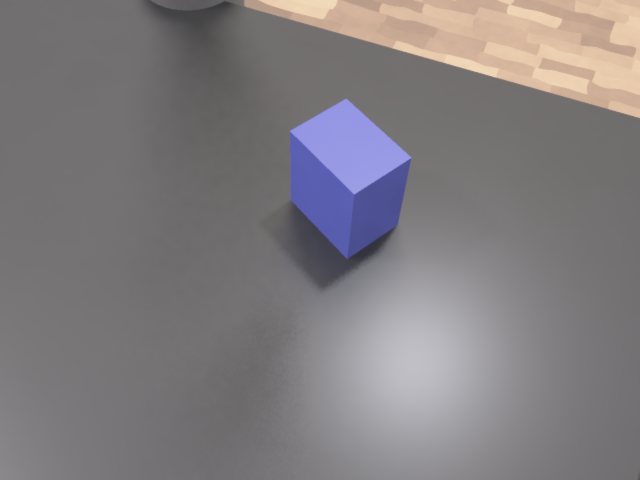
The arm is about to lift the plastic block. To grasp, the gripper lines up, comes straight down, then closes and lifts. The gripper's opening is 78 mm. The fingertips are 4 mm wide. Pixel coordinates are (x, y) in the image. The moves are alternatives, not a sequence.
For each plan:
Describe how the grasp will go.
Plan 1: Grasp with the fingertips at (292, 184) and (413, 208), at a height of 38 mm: It slips out as the fingers close.
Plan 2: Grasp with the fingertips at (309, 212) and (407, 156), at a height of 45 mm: It's held firmly, and lifts cleanly.
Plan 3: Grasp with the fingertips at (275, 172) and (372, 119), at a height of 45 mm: It's held firmly, and lifts cleanly.
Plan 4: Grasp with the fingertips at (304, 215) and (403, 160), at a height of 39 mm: It's held firmly, and lifts cleanly.
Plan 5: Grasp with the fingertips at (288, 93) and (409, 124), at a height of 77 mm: The fingers miss it, and close on air.
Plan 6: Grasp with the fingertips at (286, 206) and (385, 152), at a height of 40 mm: It's held firmly, and lifts cleanly.
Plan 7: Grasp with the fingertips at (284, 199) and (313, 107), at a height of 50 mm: It slips out as the fingers close.
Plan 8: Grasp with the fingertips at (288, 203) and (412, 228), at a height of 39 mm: It slips out as the fingers close.
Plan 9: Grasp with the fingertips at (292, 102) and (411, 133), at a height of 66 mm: It slips out as the fingers close.
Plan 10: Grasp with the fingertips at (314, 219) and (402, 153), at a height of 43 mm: It's held firmly, and lifts cleanly.
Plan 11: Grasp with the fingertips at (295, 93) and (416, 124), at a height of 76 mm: The fingers miss it, and close on air.
